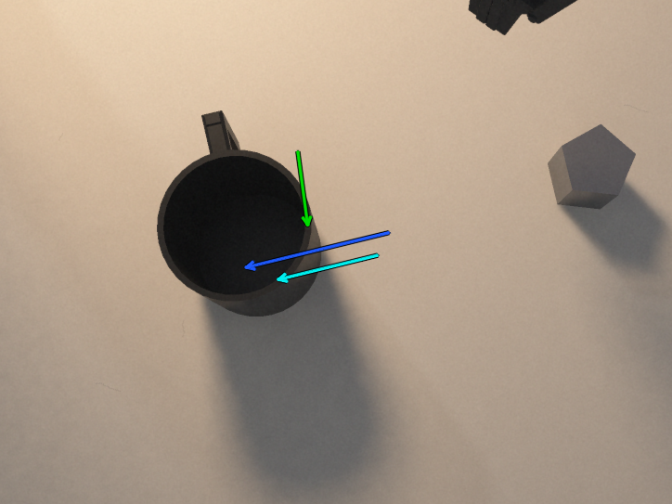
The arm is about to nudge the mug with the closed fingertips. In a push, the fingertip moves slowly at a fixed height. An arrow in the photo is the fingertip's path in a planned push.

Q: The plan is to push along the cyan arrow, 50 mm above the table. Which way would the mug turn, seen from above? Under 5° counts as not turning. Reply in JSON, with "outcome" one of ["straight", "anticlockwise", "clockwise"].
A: {"outcome": "clockwise"}
